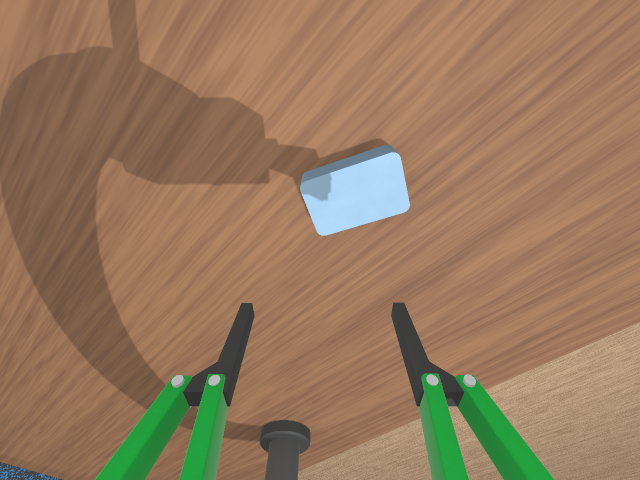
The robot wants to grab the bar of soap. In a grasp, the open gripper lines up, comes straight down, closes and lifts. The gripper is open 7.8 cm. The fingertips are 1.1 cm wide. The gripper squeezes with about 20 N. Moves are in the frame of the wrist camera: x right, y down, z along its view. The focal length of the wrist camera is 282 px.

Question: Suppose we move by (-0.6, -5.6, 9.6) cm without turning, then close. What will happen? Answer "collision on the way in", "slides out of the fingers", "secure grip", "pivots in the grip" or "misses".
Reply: misses

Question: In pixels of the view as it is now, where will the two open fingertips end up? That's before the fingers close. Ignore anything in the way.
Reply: (271, 221) and (357, 221)

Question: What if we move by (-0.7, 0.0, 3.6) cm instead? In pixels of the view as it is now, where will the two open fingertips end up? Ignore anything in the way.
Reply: (255, 297) and (368, 296)

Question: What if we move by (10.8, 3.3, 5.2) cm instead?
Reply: (413, 336) and (518, 336)
